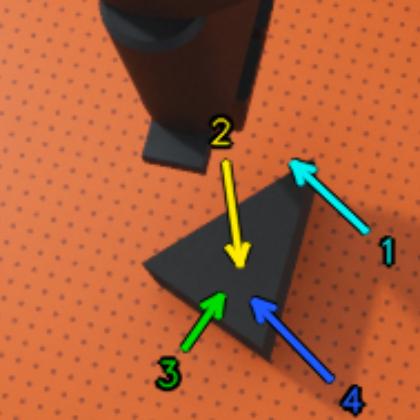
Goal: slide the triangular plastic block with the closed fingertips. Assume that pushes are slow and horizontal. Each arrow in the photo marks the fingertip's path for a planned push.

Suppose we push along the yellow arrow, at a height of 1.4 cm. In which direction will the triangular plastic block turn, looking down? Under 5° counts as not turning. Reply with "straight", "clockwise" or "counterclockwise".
straight
